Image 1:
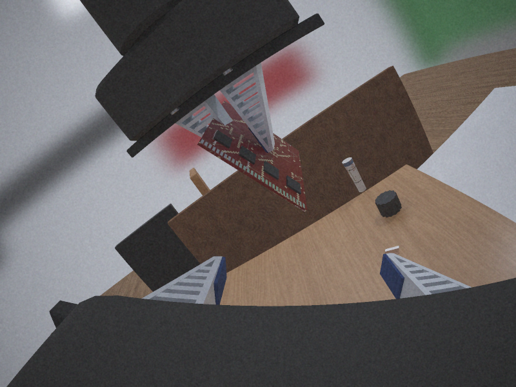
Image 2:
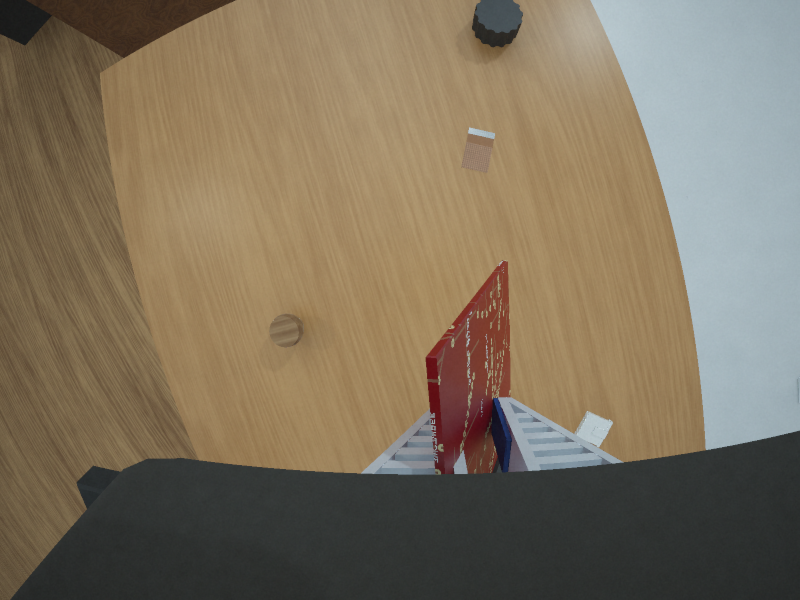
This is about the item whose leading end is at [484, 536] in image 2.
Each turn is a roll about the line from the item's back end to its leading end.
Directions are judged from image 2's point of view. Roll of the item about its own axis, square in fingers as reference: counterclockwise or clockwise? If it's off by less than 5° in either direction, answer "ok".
clockwise

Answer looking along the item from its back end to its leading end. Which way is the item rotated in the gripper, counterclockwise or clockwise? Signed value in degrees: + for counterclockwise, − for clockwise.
-20.2
